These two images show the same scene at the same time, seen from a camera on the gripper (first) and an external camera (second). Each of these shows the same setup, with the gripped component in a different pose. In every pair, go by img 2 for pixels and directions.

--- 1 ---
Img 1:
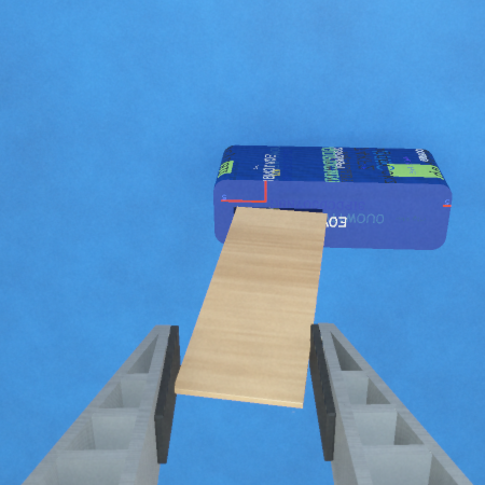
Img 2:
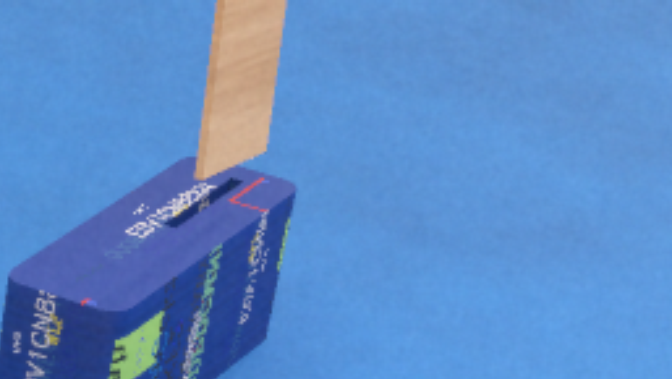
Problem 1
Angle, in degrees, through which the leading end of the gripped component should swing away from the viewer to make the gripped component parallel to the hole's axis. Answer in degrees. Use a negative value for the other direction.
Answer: 8.0

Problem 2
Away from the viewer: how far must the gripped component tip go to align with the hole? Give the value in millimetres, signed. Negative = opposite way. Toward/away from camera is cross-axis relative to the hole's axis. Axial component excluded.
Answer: 3.7

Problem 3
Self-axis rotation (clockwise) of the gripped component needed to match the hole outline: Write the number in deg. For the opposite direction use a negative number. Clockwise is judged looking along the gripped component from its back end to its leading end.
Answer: 0.0

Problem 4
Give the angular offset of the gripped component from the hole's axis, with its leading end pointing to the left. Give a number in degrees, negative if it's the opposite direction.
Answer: -3.2
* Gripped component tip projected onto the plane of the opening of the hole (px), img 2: (222, 211)

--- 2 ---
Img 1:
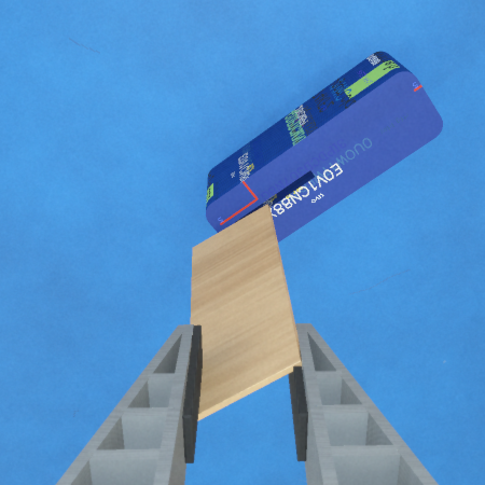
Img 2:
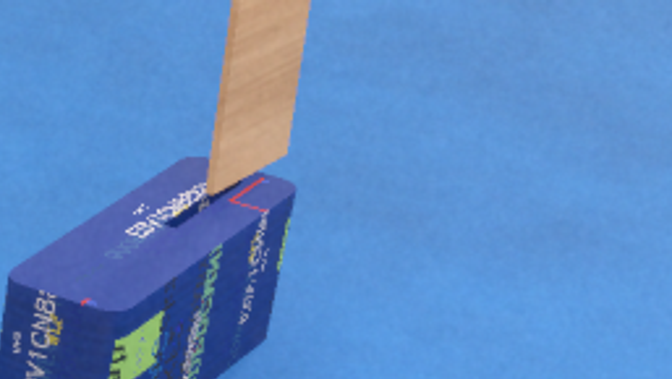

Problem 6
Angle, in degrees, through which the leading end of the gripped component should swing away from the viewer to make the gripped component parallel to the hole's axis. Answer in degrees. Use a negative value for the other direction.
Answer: 0.9

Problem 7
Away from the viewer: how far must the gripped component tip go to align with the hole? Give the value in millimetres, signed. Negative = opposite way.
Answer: -19.2

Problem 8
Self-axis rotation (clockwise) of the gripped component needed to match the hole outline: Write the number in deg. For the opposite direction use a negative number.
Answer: -4.7

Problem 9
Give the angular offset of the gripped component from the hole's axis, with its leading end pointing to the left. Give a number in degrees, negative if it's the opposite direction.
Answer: -2.4
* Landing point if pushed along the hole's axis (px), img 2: (245, 178)

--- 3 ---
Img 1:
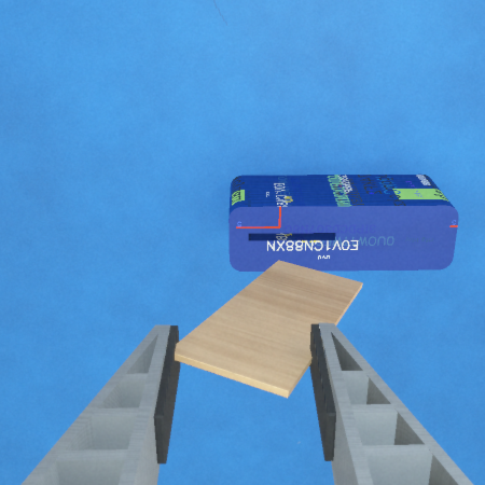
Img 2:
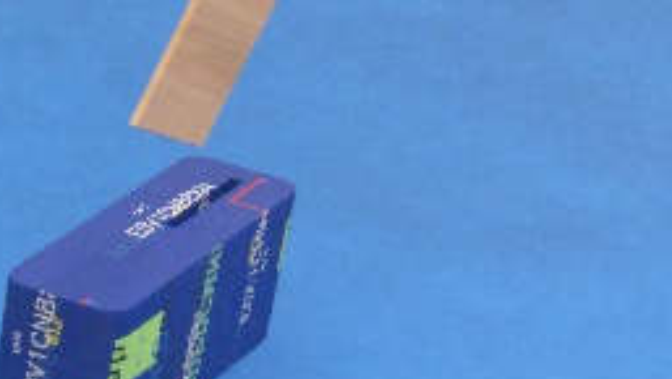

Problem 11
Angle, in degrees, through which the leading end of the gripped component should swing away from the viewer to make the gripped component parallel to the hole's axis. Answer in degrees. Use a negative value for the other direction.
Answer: 17.0

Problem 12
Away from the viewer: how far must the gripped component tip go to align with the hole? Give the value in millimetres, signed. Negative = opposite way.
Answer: 6.3

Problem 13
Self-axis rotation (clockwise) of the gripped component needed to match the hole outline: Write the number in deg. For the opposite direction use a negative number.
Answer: -7.3

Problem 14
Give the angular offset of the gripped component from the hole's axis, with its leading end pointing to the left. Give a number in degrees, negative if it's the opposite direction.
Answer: 17.3
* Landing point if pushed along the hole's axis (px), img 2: (153, 206)

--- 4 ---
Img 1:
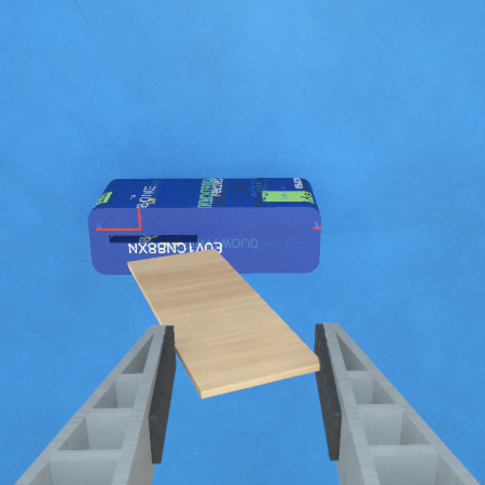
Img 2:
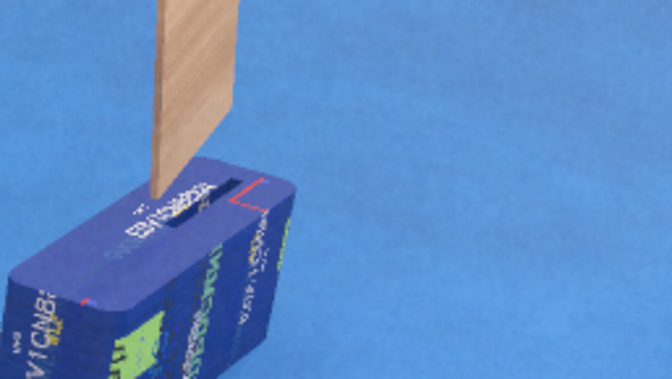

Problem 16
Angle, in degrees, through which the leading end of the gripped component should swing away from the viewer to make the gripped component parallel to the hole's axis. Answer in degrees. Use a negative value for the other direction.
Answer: -20.4

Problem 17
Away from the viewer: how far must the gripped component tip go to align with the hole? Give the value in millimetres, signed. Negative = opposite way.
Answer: 8.2

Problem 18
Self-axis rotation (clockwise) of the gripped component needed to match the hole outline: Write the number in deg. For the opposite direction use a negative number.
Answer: 0.0

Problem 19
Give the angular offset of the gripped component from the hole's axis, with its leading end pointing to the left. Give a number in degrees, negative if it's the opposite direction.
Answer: -5.4
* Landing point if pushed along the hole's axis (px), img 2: (180, 212)

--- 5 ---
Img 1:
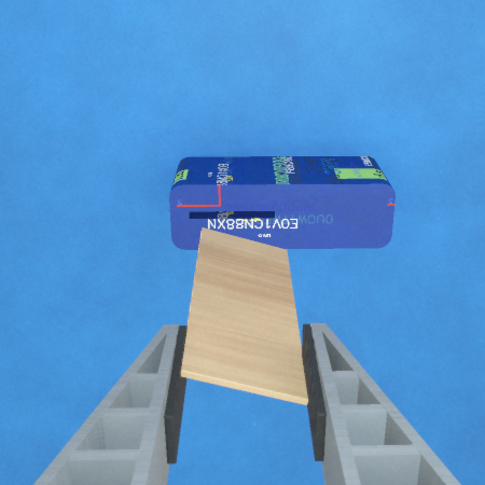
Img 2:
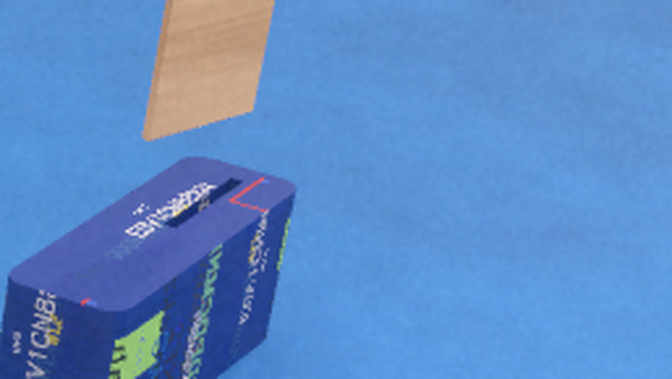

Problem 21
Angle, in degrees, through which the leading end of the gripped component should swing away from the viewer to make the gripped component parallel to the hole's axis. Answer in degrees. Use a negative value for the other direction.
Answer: -0.1

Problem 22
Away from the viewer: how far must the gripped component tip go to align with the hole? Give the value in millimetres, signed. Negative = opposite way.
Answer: 3.8

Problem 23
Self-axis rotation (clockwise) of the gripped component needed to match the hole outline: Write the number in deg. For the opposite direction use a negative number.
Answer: -16.6

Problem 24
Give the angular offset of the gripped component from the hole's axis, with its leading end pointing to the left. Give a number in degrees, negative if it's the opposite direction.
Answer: 0.3
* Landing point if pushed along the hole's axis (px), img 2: (183, 205)

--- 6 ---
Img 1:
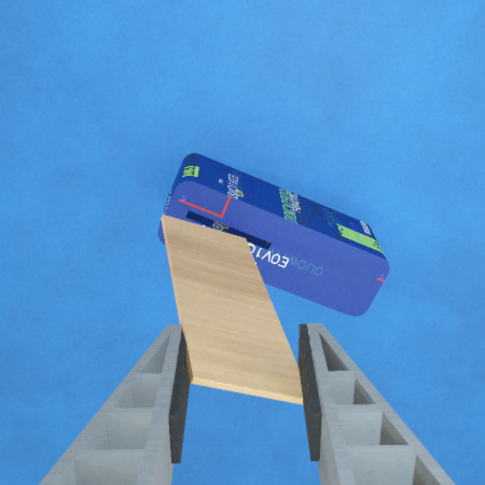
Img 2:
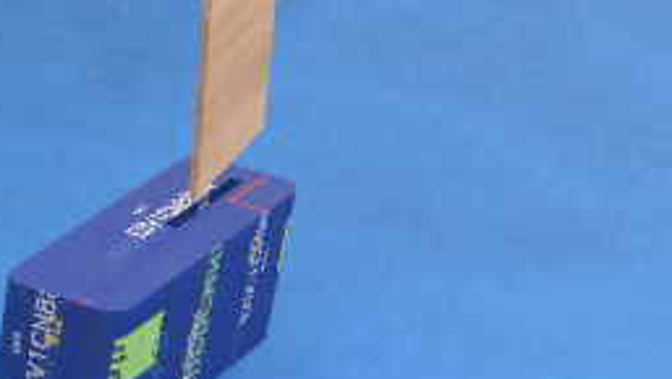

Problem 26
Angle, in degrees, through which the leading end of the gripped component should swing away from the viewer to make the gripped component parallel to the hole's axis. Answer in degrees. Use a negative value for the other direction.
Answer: -10.6

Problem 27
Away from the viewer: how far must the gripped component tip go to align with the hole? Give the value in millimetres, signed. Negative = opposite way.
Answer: -10.0

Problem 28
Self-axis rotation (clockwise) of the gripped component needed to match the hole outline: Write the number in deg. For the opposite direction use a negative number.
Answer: 0.7

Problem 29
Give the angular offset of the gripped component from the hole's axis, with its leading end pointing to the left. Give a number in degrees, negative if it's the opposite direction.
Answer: -5.0
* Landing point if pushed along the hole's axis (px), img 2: (221, 189)
